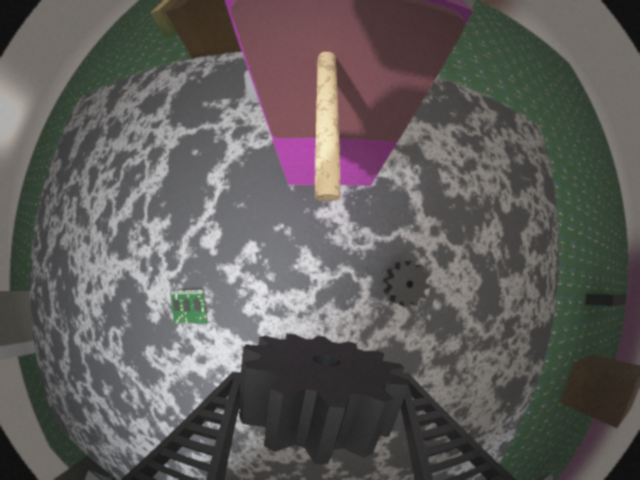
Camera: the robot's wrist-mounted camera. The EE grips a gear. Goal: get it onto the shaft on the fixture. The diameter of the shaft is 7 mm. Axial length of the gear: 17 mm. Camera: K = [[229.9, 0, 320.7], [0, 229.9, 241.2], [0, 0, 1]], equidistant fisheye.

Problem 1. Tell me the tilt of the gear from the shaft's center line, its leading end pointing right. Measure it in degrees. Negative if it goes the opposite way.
+10
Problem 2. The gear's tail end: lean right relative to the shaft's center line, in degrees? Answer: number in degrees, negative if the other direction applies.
-10
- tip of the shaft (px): (327, 198)
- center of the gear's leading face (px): (326, 360)
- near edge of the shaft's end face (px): (327, 193)
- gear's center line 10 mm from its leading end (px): (320, 390)
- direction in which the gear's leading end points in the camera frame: [0.17, -0.98, 0.10]
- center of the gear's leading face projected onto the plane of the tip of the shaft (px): (327, 196)
